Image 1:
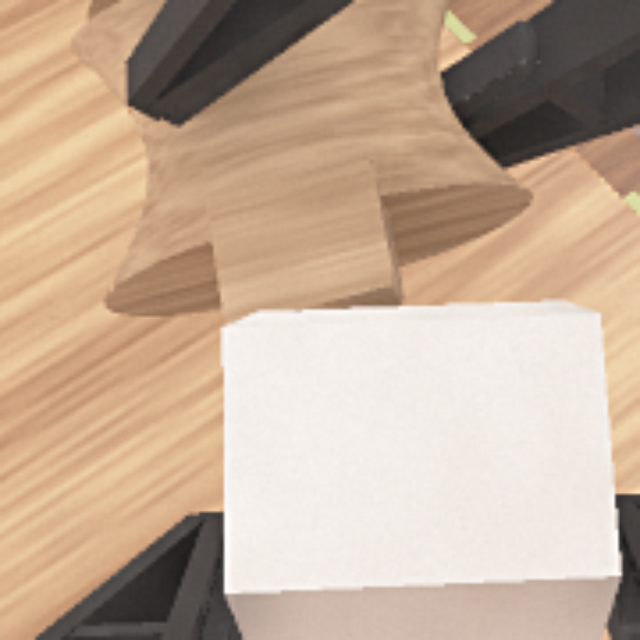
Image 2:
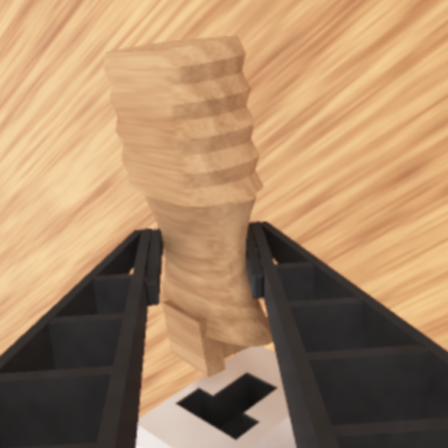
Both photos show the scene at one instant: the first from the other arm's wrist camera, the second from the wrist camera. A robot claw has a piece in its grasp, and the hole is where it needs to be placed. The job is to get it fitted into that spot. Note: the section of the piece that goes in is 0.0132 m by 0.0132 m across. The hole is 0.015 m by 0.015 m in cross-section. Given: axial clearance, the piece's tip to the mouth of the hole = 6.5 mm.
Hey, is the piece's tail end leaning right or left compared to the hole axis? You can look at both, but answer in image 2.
Left
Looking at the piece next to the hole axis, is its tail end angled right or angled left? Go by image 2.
Left
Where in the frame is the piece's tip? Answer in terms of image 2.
[218, 353]
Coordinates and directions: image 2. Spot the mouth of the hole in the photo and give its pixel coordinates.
[234, 399]
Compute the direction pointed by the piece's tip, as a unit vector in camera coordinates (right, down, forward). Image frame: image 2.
[0.15, 0.94, 0.32]
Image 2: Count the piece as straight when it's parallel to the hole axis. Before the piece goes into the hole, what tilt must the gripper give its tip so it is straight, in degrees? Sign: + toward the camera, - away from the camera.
-7°
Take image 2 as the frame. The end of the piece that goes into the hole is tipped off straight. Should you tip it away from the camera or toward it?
away
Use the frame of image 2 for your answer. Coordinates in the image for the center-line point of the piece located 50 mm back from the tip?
[174, 85]
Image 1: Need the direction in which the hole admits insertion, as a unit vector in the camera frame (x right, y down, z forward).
[0.05, 0.95, -0.31]
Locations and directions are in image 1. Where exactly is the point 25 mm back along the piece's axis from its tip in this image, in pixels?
[284, 73]
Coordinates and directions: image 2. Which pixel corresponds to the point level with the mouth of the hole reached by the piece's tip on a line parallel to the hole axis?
[221, 381]
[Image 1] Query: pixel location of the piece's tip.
[332, 341]
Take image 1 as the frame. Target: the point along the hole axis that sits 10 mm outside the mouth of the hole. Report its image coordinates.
[404, 283]
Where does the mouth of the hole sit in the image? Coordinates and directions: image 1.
[410, 402]
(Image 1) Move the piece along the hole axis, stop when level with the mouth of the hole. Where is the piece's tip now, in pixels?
[334, 419]
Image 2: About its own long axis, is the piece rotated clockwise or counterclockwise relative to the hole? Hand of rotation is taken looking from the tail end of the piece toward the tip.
Clockwise
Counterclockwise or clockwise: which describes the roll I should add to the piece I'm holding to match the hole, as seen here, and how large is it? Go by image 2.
Counterclockwise, 11°.
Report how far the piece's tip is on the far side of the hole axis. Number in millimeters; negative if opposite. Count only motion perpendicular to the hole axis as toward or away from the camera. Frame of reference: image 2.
6.0
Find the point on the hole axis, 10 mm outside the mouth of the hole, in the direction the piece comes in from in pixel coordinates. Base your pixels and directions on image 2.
[230, 354]
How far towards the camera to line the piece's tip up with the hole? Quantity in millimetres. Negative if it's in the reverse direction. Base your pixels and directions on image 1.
2.7
